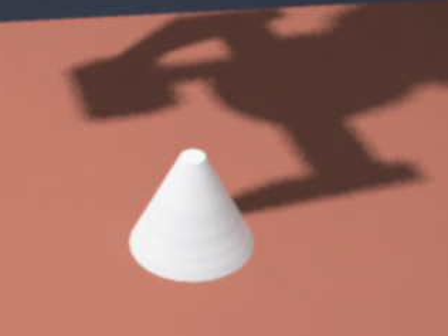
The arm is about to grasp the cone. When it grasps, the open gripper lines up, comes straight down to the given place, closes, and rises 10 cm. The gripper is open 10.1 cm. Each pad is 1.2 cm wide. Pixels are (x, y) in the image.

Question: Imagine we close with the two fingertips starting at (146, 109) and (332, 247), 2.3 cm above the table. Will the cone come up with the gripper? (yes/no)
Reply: no
